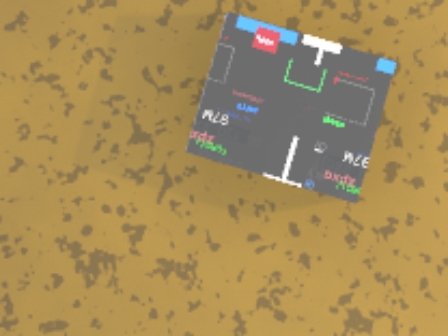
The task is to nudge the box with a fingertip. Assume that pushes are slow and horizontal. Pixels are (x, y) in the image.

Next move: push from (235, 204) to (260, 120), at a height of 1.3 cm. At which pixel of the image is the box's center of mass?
(289, 106)

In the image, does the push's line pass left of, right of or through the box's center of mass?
Left of it

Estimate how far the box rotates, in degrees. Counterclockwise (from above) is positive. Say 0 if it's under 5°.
-14
